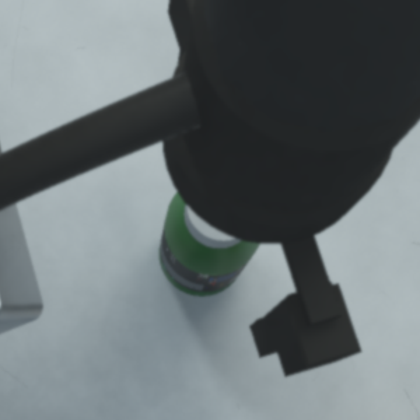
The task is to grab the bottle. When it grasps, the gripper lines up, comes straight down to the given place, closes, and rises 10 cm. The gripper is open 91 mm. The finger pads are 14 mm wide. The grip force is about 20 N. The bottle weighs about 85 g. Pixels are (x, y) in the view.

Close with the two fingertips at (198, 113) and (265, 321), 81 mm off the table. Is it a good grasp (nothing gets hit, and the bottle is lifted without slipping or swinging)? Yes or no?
Yes
